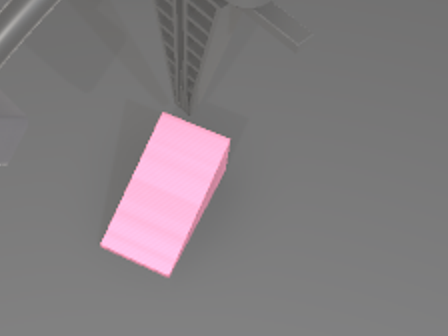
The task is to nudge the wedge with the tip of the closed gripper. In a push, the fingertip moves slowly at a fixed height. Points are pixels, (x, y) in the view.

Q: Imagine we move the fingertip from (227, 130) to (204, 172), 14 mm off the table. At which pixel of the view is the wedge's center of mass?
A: (173, 183)

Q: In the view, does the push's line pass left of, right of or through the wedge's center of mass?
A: Right of it

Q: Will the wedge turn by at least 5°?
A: Yes.
